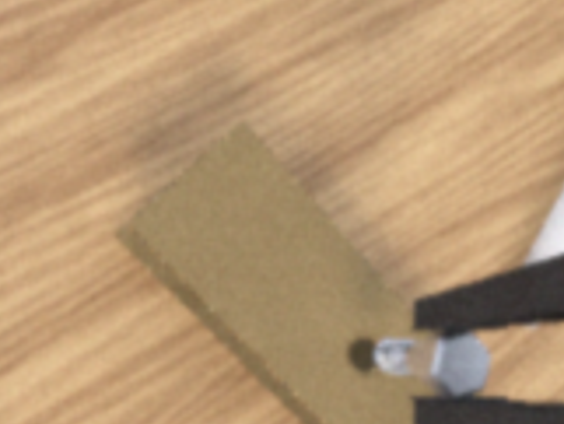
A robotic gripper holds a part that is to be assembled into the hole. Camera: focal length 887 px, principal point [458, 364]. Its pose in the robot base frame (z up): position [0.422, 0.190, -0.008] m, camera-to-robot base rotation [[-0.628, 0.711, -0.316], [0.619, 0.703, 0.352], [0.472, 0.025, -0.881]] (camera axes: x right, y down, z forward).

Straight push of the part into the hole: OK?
Yes. It's lined up and straight, so slide it straight in.
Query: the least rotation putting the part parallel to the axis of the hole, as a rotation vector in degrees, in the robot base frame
[1, -2, 0]
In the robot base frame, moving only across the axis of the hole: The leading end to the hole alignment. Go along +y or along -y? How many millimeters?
+y, 0.1 mm
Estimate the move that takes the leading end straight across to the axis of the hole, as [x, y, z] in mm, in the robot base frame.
[0.1, 0.1, 0.0]
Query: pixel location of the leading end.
[389, 355]
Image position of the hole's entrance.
[367, 354]
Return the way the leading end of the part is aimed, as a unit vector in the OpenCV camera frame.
[-0.46, -0.06, 0.89]
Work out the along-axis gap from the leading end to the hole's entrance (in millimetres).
13.4 mm
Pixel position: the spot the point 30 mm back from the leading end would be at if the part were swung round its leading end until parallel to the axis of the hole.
[447, 357]
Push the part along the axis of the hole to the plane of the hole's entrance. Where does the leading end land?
[367, 354]
